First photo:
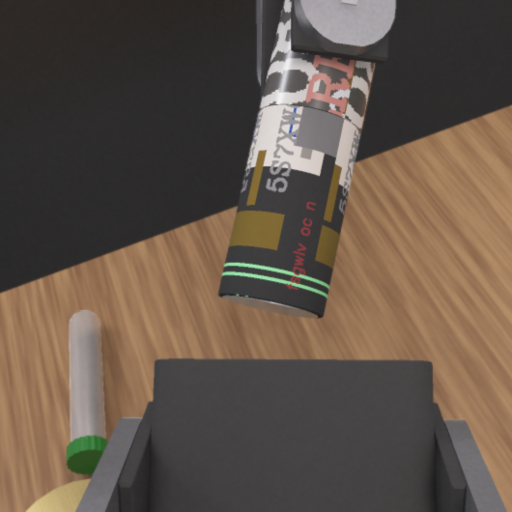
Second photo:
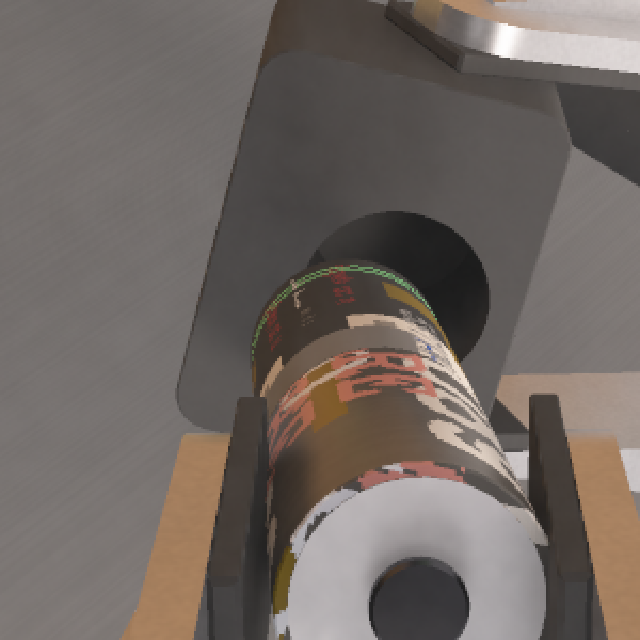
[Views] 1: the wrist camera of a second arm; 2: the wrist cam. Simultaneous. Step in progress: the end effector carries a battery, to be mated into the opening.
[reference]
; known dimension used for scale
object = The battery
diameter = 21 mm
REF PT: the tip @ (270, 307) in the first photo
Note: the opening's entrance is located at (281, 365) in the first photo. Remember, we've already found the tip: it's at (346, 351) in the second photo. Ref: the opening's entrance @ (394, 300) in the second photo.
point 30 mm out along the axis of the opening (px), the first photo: (283, 210)
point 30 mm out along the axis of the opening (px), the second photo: (395, 421)
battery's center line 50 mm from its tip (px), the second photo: (390, 508)
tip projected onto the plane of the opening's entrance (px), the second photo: (348, 308)
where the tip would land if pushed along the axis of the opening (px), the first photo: (269, 367)
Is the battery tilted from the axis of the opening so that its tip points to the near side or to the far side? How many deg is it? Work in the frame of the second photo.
far side, 10.4°
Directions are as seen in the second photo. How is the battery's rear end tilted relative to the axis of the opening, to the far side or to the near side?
near side
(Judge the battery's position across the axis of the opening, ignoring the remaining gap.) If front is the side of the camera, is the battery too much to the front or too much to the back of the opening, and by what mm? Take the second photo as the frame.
Too much to the back, 1.1 mm.
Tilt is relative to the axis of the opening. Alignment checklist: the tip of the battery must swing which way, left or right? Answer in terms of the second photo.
right
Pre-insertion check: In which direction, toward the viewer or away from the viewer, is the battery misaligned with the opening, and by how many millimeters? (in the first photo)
Away from the viewer, 5.0 mm
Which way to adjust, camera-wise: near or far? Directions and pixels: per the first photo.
Near.
